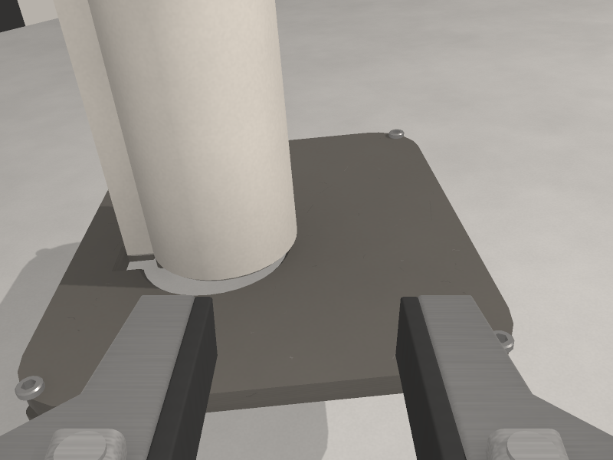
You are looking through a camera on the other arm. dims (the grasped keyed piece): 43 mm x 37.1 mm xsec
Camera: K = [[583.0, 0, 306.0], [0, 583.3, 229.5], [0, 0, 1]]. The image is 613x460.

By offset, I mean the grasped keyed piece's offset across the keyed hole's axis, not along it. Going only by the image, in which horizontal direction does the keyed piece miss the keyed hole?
Rightward
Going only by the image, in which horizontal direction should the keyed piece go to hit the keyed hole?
Leftward
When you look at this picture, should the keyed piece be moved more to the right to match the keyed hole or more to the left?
left
